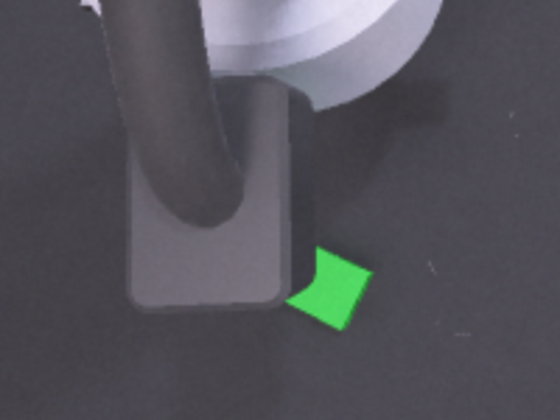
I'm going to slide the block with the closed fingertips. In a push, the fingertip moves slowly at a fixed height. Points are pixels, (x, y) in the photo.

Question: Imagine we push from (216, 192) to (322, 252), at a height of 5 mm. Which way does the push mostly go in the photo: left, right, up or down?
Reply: right

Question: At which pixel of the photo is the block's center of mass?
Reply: (329, 287)

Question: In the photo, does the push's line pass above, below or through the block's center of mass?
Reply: Above it

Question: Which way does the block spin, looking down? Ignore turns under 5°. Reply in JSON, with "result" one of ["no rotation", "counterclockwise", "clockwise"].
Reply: {"result": "clockwise"}
